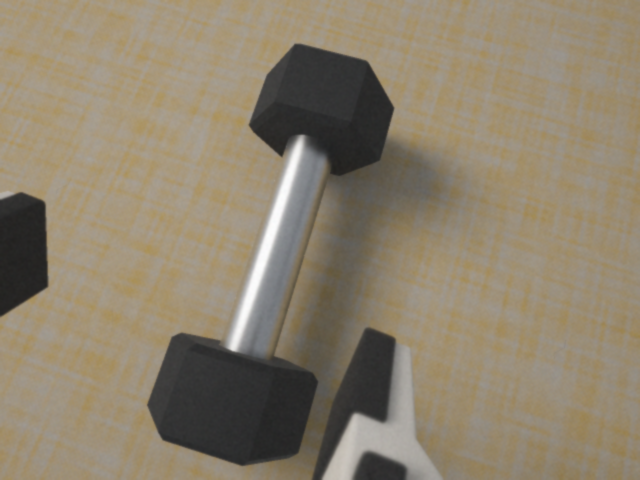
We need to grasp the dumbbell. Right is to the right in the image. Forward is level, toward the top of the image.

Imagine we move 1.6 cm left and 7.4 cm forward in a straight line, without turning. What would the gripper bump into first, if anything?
Nothing
